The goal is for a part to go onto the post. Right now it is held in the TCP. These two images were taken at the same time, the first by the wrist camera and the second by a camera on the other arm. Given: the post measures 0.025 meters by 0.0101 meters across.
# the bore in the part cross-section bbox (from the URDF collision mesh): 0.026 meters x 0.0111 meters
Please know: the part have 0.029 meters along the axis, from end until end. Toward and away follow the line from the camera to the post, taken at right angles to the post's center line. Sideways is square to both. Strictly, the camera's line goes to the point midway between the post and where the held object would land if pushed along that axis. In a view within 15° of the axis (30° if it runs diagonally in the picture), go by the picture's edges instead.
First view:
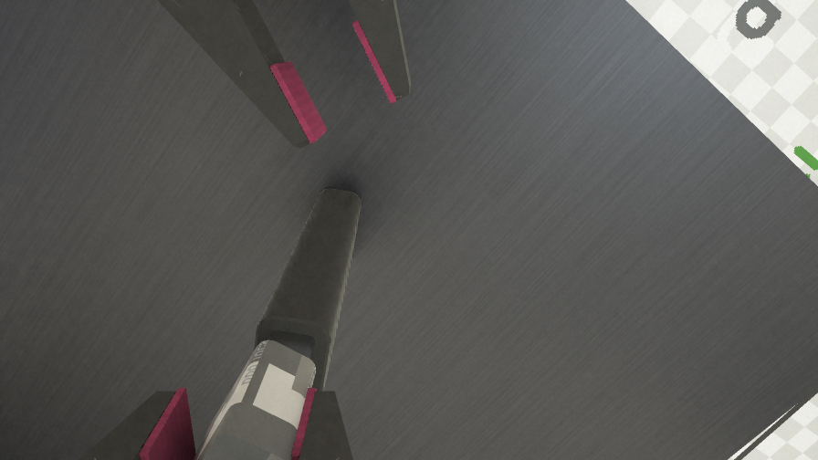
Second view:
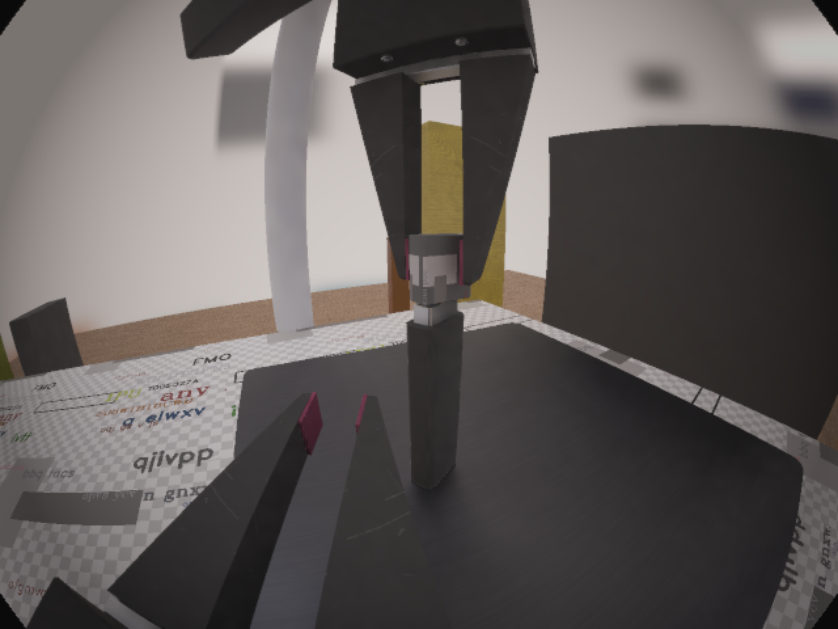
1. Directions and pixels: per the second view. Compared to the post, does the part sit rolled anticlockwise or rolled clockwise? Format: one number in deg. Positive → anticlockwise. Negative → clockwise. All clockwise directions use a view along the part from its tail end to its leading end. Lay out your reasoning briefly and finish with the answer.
Across its leading end, its midline runs from (415, 302) to (464, 294)
Matched to the post, that would run from (423, 305) to (456, 292)
So it's rolled about 21° clockwise
Answer: -21
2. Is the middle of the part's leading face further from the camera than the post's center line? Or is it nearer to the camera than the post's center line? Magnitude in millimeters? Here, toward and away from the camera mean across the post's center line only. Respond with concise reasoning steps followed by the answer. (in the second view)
The second view: leading end at (441, 298), post at (436, 300)
The first view: leading end at (262, 398), post at (279, 402)
Let g be the gap along the axis, d the offset away from the second view's camera, and s the offset to the right in the second view
s ≈ 2.0 mm
In the second view it looks 1.1 mm out along the axis: 0.97 g + 0.26 d = 1.1
In the first view it looks -3.8 mm across the axis (right is positive): 0.66 d - 0.75 s = -3.8
Solving: g = 2.1 mm, d = -3.5 mm
Answer: nearer, 3.5 mm
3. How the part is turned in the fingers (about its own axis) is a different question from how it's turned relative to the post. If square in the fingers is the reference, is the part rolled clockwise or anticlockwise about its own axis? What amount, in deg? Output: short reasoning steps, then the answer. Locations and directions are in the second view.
Across its leading end, its midline runs from (415, 302) to (464, 294)
Square in the fingers, that would run from (428, 306) to (451, 291)
So it's rolled about 31° clockwise
Answer: clockwise, 31°
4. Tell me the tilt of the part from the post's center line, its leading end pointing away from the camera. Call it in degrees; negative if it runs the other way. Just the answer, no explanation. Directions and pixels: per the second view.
0
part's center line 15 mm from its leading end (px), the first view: (243, 447)
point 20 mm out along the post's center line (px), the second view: (436, 258)
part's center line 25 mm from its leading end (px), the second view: (441, 243)
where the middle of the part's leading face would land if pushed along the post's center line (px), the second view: (440, 302)
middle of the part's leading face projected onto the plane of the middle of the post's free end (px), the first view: (264, 392)
